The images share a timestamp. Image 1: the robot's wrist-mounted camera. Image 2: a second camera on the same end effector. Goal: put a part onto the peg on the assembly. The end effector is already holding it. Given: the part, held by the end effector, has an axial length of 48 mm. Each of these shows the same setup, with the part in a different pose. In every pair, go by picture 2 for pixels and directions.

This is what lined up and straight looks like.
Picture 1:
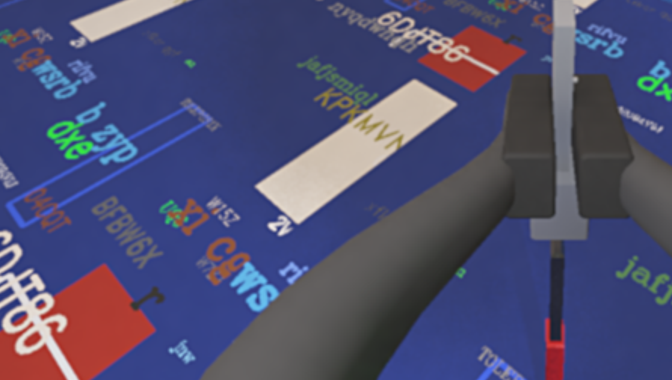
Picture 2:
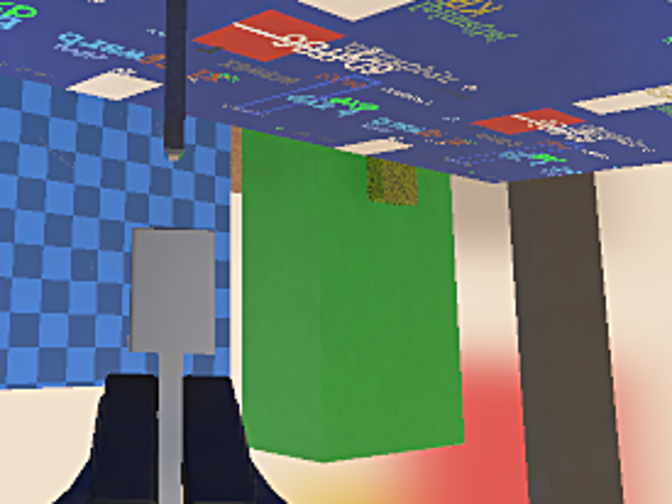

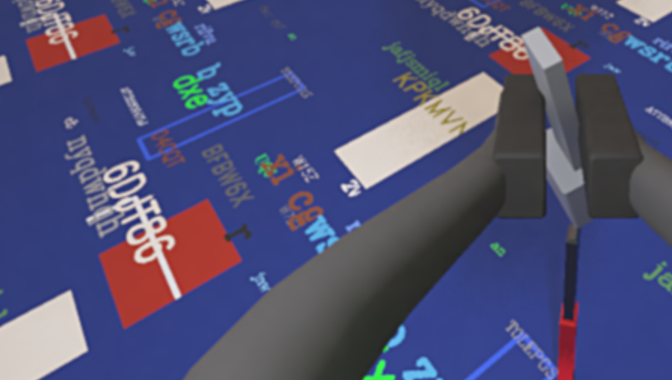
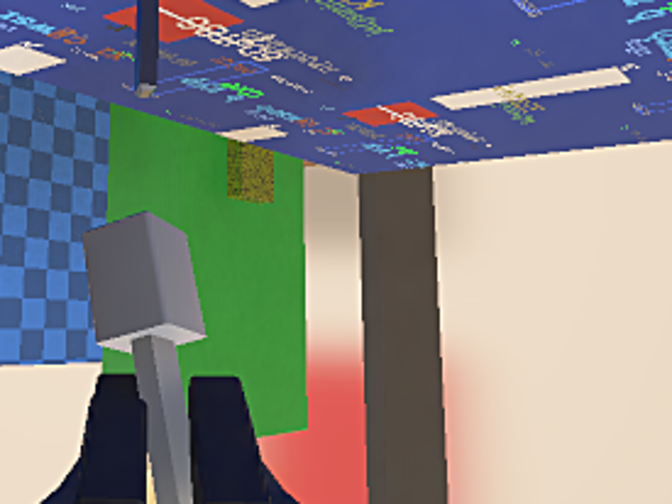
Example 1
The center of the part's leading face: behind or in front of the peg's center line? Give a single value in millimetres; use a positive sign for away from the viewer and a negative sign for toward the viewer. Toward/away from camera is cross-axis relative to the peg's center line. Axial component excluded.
-6.6
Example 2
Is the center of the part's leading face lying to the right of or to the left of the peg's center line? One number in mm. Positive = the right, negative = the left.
-1.1
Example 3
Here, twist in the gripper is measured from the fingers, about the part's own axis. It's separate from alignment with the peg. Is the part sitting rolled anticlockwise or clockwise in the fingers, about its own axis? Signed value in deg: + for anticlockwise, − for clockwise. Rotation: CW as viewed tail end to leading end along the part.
26
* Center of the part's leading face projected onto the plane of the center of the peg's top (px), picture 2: (138, 82)

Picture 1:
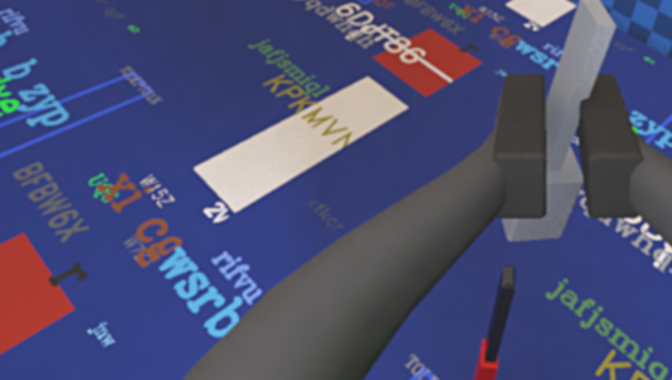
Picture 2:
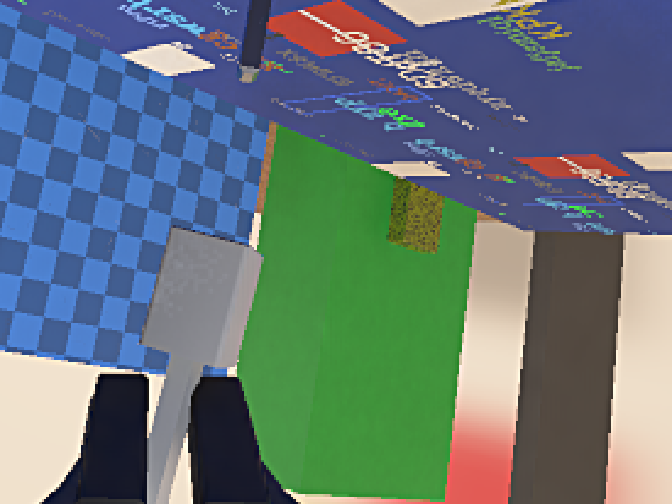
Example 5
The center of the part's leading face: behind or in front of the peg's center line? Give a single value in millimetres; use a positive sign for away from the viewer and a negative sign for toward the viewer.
-1.2
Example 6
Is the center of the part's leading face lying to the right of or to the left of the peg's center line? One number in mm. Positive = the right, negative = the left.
0.2
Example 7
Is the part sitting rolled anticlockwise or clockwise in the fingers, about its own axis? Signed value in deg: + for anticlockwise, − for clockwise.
16
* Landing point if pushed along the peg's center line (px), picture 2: (248, 75)

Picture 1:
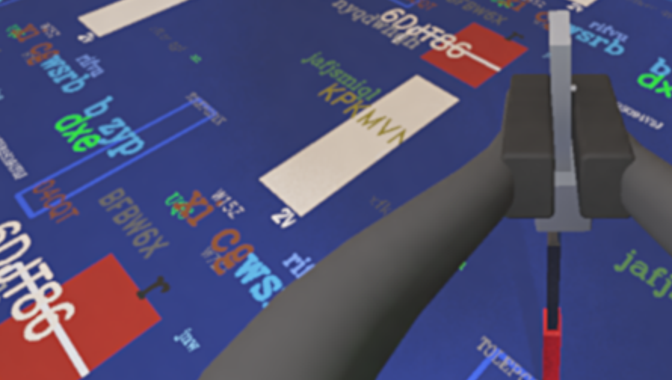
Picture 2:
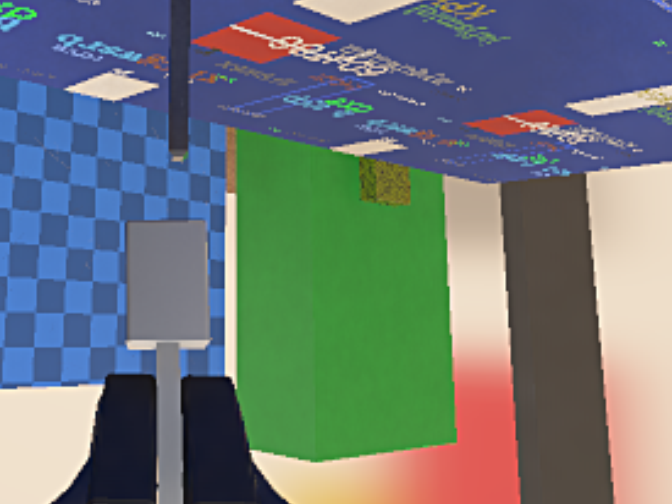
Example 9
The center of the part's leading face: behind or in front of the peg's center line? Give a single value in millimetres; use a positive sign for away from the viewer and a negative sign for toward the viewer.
-0.2
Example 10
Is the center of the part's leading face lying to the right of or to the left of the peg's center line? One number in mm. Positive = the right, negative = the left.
-1.7
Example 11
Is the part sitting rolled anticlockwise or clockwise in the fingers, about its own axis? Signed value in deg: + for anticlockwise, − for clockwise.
0
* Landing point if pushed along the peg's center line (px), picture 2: (166, 158)

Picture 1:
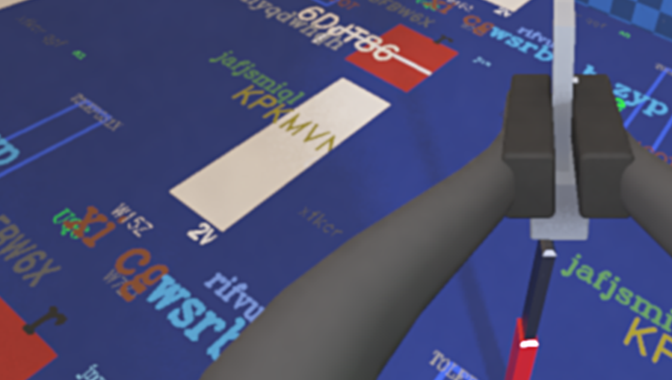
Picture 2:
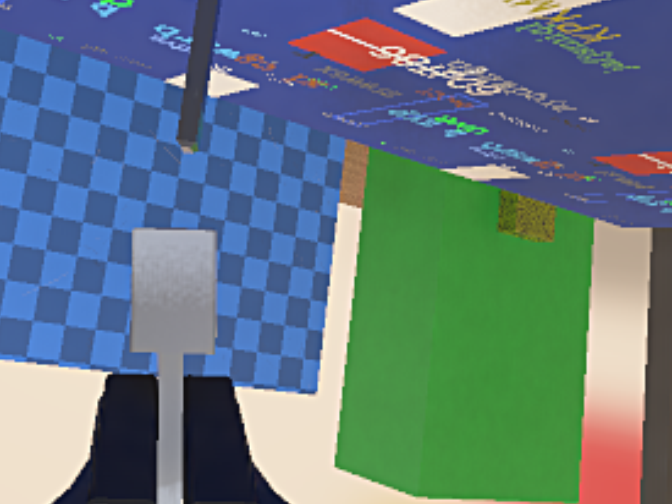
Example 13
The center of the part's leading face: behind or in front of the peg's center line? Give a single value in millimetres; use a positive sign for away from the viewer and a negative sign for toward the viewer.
-1.6
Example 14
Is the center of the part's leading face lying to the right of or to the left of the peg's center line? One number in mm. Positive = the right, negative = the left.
-0.3
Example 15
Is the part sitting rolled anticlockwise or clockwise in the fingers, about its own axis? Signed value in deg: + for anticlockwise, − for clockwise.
-1
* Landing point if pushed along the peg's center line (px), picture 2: (185, 147)

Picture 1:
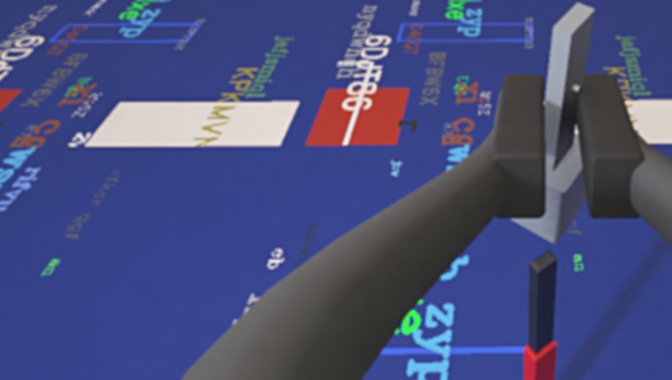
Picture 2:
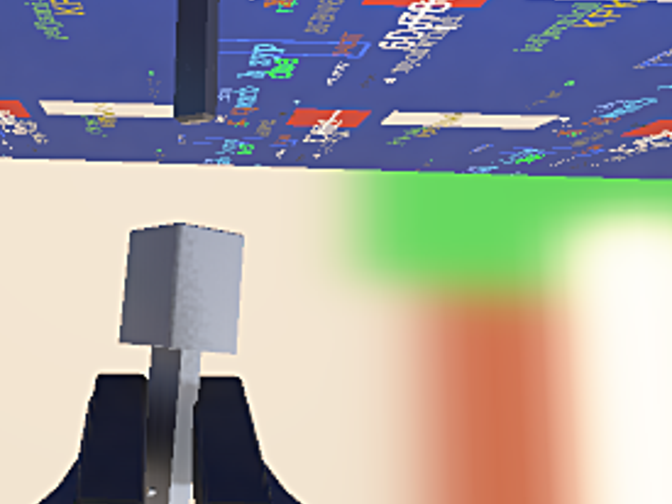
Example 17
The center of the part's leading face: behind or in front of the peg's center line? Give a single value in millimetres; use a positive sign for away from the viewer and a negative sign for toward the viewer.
0.9
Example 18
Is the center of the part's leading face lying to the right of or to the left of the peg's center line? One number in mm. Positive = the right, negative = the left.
-0.8
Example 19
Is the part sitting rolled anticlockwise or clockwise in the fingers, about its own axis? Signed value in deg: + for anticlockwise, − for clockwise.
-31
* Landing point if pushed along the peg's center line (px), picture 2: (189, 123)
